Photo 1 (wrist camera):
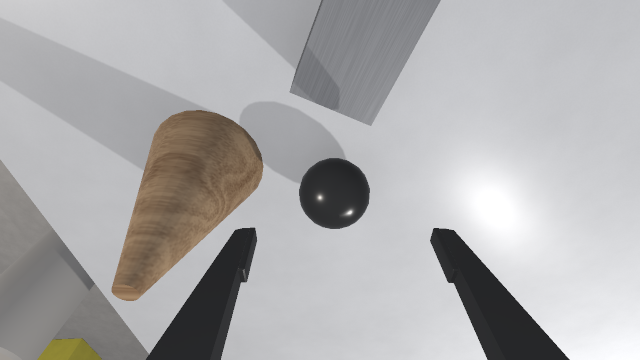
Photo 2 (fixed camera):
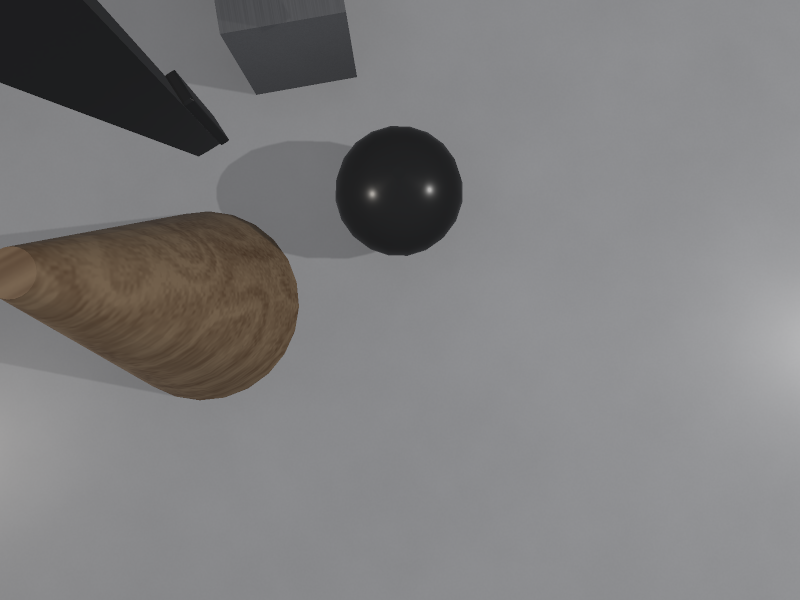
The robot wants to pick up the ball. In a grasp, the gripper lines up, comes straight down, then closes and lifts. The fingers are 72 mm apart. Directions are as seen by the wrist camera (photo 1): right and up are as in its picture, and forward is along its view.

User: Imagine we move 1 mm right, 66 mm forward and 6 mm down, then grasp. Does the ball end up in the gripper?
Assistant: No

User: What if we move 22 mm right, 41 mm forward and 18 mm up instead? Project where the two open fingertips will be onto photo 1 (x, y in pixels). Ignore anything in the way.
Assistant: [312, 186] and [443, 187]

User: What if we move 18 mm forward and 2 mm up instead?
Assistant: [264, 222] and [416, 223]

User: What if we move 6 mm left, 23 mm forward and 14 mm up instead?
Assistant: [254, 197] and [401, 197]

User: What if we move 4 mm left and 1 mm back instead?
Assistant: [245, 233] and [421, 234]

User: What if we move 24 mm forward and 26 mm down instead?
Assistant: [267, 276] and [413, 276]

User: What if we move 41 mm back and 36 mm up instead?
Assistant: [223, 129] and [488, 129]

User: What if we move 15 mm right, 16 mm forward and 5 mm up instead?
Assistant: [296, 217] and [450, 217]
